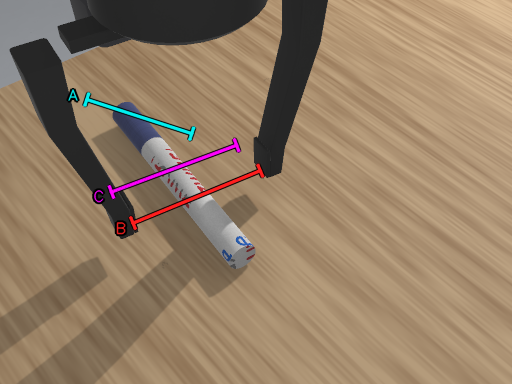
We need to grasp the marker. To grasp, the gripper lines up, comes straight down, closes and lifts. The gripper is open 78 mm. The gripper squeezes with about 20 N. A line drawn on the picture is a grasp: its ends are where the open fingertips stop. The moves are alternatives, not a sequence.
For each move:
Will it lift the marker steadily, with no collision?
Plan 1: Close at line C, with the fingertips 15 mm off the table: No.
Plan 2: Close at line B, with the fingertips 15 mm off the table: No.
